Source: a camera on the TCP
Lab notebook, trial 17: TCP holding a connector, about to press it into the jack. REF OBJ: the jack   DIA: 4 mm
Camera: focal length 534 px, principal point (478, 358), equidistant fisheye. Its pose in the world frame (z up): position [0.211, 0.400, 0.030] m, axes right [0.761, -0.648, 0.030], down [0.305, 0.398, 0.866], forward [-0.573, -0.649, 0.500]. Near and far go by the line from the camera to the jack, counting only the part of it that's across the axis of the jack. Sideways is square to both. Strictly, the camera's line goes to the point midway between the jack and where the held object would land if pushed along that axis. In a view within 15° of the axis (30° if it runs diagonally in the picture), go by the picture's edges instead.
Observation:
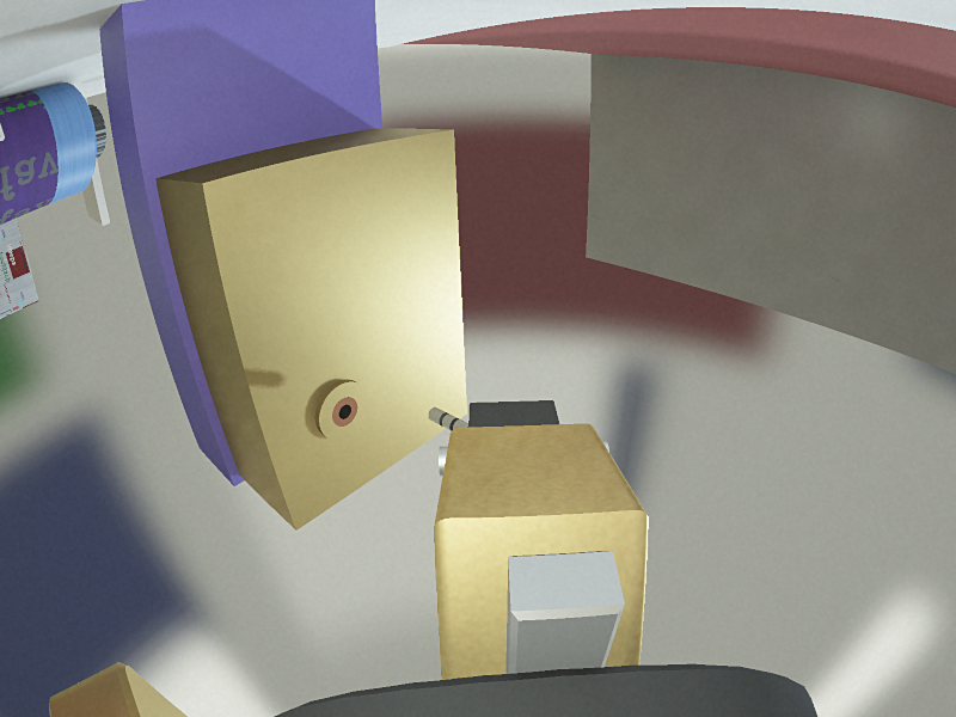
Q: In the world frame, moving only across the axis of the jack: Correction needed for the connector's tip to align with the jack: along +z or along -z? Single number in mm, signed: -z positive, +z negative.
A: 1

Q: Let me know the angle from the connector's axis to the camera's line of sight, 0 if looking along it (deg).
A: 53°

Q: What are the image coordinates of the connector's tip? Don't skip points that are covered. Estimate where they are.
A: (431, 412)

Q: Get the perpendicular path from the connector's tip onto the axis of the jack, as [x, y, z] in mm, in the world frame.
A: [0.0, 14.8, -1.4]

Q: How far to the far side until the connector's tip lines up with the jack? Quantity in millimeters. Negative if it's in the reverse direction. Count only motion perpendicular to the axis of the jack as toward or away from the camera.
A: -11

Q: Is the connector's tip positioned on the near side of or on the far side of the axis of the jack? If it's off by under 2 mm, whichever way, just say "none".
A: far side

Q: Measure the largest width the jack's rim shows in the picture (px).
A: 16 px

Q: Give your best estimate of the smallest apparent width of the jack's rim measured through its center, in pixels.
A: 11 px

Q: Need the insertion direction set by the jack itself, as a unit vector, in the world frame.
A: [-1.00, 0.00, 0.00]

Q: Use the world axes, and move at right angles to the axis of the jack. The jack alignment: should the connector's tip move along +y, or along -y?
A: +y

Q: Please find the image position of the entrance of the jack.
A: (345, 411)

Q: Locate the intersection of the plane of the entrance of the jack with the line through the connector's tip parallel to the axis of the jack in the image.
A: (389, 391)

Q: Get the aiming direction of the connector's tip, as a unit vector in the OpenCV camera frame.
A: [-0.76, -0.30, 0.57]

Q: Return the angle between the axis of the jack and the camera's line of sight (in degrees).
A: 45°

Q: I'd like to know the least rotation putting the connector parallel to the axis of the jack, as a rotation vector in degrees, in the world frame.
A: [0, 0, 0]
